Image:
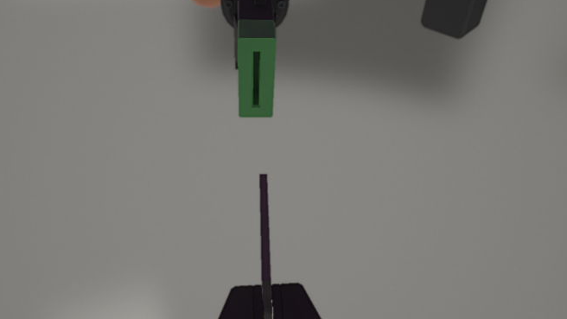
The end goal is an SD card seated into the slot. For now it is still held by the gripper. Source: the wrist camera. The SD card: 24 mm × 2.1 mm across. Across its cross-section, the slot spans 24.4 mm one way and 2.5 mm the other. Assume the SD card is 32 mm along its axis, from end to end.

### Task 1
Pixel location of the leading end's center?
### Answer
[264, 203]
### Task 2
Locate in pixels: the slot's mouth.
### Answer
[256, 80]
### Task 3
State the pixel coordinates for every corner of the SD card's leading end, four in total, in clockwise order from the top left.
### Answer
[259, 173], [267, 173], [269, 230], [262, 230]
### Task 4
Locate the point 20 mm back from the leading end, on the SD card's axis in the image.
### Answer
[266, 264]
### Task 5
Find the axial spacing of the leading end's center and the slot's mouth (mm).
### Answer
70.3
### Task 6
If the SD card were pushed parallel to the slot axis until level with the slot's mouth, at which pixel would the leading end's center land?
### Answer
[258, 64]
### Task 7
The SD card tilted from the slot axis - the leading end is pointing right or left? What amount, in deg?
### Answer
1° right
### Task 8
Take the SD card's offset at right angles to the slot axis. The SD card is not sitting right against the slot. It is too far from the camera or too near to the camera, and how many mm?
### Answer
Too near to the camera, by 6.8 mm.
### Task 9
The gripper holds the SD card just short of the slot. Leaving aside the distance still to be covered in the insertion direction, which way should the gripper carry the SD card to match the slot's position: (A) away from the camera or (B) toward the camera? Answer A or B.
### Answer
A
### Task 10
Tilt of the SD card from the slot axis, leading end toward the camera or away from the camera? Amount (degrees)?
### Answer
2° toward
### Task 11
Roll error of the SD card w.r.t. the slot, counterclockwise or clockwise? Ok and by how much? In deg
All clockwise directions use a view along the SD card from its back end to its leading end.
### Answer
3° counterclockwise
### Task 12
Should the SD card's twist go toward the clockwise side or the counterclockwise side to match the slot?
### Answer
clockwise
